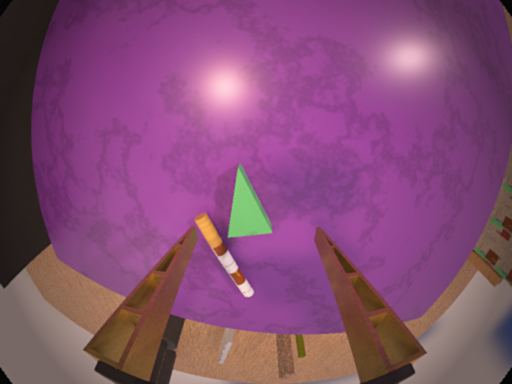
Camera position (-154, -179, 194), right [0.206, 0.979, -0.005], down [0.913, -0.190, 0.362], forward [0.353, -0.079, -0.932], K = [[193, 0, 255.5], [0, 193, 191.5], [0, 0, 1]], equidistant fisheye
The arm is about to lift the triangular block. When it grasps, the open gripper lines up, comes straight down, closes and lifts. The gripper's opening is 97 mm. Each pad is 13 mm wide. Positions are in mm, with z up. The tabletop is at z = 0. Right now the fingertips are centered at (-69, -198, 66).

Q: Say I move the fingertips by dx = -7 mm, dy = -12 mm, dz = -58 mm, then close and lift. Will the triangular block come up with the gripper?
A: Yes

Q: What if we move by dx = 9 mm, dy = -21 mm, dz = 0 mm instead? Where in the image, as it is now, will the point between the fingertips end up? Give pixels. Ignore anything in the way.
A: (233, 246)

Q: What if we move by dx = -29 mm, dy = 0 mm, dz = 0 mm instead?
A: (247, 202)

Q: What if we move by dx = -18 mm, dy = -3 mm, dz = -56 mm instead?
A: (249, 190)

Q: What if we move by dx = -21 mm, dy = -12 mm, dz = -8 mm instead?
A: (236, 209)
